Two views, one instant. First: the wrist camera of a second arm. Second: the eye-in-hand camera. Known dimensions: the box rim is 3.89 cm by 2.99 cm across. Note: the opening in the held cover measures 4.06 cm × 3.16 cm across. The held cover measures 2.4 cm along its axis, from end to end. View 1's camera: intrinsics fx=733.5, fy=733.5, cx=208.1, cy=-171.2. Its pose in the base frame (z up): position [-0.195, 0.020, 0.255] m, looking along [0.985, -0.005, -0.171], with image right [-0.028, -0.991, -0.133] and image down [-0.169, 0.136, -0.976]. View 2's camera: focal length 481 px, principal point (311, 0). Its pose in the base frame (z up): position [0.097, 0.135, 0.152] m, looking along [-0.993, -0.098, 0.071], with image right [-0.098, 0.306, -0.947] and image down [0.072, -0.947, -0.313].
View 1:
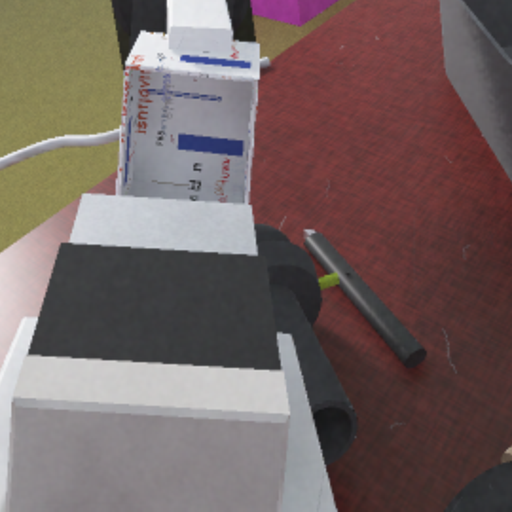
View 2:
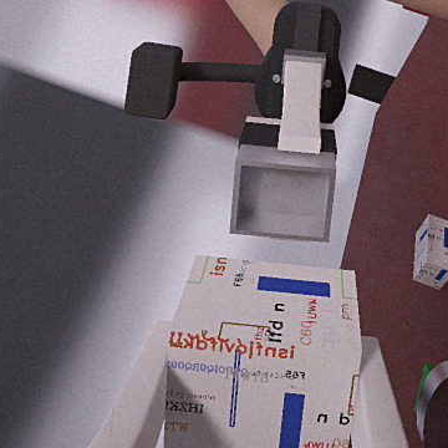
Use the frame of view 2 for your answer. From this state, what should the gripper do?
Tilt the held cover's back end 5° closer to the camera, pivoting on its leading end. Shift the held cover 3.7 mm closer to the camera. Then slide it straight on.
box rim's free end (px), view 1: (159, 303)
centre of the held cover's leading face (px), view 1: (185, 153)
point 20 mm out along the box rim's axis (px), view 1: (164, 235)
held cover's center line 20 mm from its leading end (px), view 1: (193, 116)
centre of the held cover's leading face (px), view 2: (270, 315)
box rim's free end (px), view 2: (282, 201)
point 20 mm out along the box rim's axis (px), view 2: (279, 232)
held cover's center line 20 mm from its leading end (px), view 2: (261, 386)
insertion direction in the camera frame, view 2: [0.00, -0.10, 0.99]
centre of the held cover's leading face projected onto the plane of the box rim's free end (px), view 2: (281, 210)
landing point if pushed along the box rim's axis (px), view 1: (179, 304)
